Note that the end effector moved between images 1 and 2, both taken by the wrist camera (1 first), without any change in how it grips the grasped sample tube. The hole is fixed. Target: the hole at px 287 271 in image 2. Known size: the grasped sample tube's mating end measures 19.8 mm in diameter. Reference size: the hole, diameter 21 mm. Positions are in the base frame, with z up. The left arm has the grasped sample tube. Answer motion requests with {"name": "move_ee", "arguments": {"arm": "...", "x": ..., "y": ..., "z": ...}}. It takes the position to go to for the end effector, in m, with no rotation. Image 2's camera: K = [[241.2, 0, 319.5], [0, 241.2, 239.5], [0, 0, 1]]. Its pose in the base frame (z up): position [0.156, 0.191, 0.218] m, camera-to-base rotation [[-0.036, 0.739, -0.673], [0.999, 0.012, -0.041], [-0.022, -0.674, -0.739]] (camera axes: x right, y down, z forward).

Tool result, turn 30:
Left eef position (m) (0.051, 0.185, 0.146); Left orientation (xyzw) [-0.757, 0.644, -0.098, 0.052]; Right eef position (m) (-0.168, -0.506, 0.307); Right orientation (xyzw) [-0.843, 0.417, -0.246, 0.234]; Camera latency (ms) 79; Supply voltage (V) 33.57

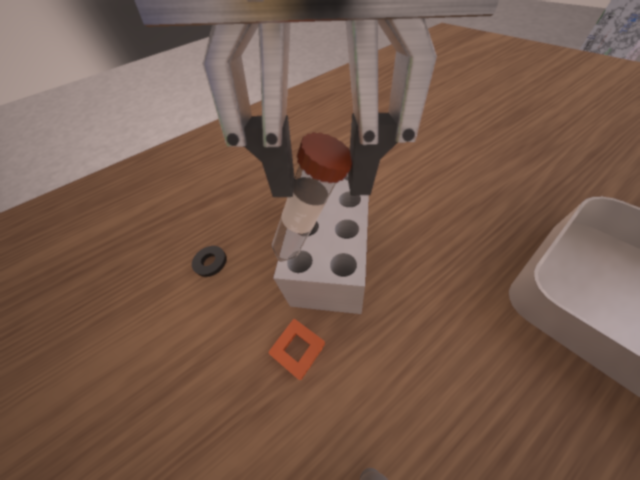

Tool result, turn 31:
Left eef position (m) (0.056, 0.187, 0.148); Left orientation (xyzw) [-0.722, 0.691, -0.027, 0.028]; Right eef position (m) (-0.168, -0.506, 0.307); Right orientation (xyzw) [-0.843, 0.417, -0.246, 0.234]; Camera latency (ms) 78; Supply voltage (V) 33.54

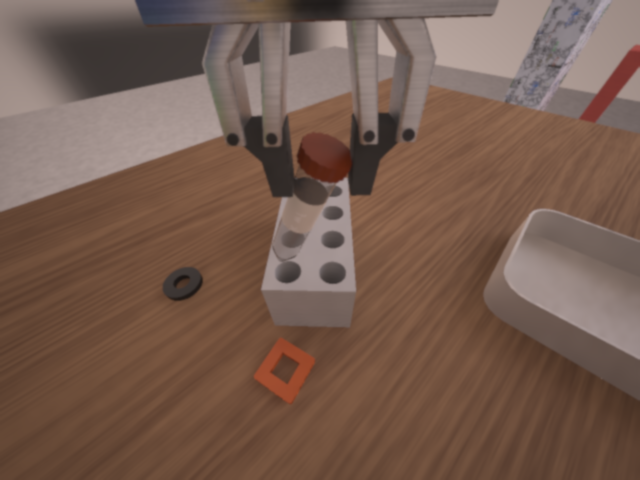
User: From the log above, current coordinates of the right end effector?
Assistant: (-0.168, -0.506, 0.307)
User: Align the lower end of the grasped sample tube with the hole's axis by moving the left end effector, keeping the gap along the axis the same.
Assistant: {"name": "move_ee", "arguments": {"arm": "left", "x": 0.059, "y": 0.191, "z": 0.148}}
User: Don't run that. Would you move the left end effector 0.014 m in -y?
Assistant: {"name": "move_ee", "arguments": {"arm": "left", "x": 0.056, "y": 0.173, "z": 0.148}}
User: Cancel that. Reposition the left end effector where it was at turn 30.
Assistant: {"name": "move_ee", "arguments": {"arm": "left", "x": 0.051, "y": 0.185, "z": 0.146}}
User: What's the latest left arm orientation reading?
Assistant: [-0.722, 0.691, -0.027, 0.028]
